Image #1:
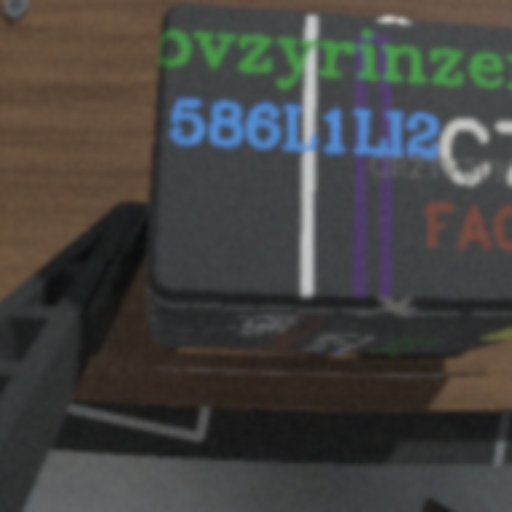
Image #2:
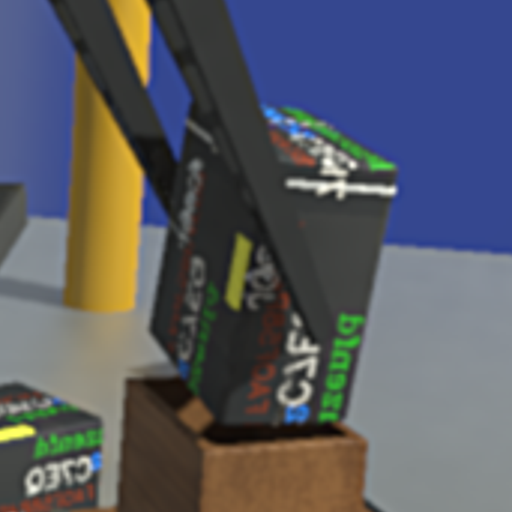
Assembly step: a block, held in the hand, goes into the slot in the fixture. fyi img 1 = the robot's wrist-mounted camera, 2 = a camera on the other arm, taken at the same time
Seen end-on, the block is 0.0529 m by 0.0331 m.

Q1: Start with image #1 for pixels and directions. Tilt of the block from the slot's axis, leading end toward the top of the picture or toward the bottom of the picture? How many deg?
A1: 3 degrees down
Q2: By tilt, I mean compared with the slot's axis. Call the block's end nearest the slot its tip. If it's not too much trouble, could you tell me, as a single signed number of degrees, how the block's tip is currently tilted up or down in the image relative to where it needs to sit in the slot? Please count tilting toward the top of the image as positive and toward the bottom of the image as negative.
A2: -3°
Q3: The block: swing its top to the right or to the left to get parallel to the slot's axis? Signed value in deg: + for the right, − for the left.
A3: -9
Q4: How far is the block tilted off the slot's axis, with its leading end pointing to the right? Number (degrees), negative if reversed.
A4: -9
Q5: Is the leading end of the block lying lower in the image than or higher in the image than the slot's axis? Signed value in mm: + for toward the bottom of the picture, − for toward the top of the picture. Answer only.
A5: 0.0
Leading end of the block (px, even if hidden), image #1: (315, 252)
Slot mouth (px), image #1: (316, 257)
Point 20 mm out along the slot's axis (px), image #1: (315, 242)
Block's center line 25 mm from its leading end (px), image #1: (341, 221)
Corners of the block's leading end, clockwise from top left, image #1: (164, 152), (463, 168), (466, 349), (156, 341)
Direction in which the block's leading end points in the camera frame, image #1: [-0.19, 0.29, 0.94]
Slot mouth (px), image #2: (239, 406)
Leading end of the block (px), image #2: (242, 375)
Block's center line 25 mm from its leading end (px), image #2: (261, 277)
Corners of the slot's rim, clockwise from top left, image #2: (139, 379), (262, 373), (351, 436), (212, 447)
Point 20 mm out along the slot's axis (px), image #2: (246, 324)
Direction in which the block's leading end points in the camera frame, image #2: [-0.19, 0.97, 0.16]
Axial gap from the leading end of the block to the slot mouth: 7.5 mm
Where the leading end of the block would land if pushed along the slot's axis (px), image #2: (240, 406)
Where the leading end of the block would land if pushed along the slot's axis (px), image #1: (316, 257)
